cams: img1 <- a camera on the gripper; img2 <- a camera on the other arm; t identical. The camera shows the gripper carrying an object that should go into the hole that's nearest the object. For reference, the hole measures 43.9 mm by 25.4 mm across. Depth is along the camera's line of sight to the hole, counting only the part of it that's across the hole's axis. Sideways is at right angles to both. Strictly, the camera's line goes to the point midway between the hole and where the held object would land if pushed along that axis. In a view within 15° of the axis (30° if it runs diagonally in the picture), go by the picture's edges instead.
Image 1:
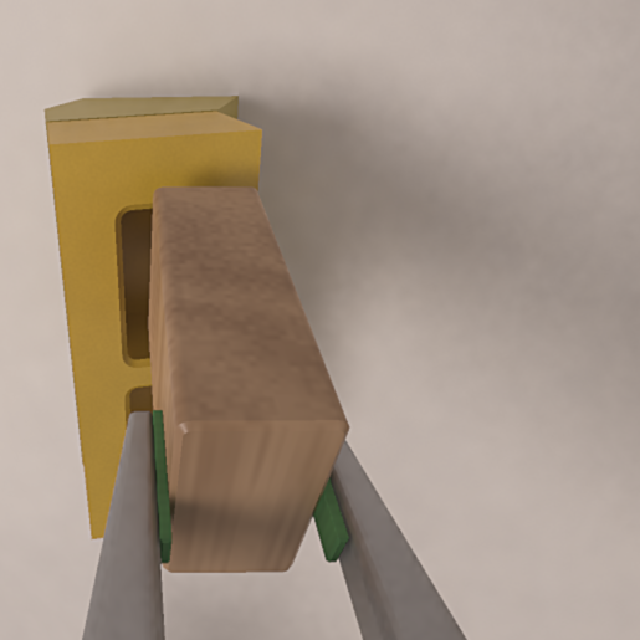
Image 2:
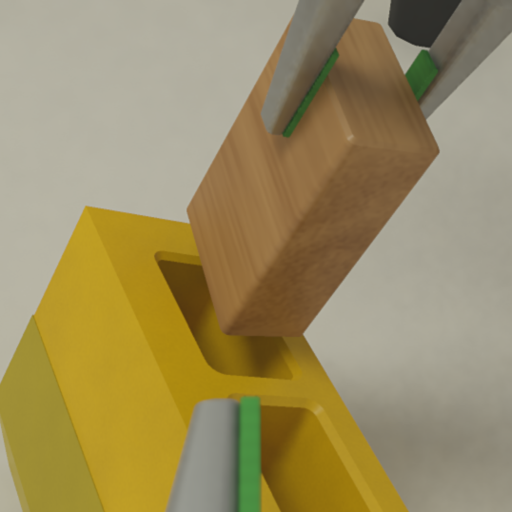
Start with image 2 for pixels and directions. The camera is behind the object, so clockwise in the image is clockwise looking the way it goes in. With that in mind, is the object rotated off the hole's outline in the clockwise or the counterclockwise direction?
It's rotated off in the clockwise direction.

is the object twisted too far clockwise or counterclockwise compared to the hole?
clockwise

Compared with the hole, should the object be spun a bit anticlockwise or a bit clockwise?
anticlockwise

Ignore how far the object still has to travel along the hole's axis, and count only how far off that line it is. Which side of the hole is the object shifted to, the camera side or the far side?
The far side, 11 mm.

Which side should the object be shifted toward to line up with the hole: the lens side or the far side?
the lens side

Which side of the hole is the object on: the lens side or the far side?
the far side

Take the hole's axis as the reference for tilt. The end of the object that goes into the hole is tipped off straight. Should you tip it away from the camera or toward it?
toward

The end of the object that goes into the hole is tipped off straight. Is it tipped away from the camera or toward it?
away

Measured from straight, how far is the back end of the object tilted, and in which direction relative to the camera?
15°, toward the camera
